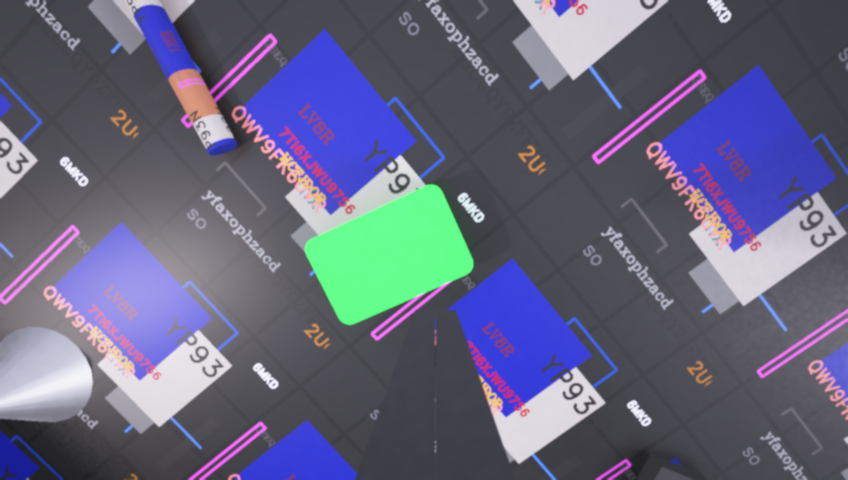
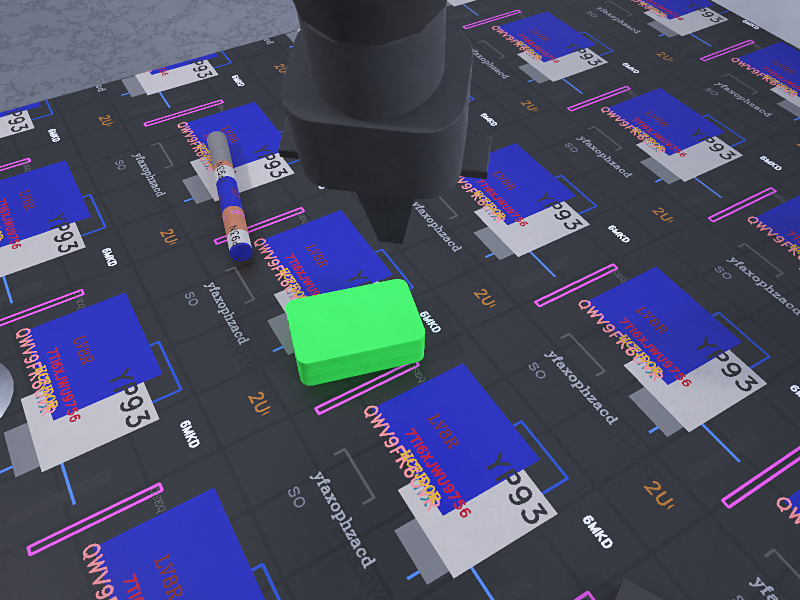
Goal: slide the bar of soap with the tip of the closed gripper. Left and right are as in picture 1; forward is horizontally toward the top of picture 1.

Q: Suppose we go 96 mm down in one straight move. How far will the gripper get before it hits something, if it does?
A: About 84 mm
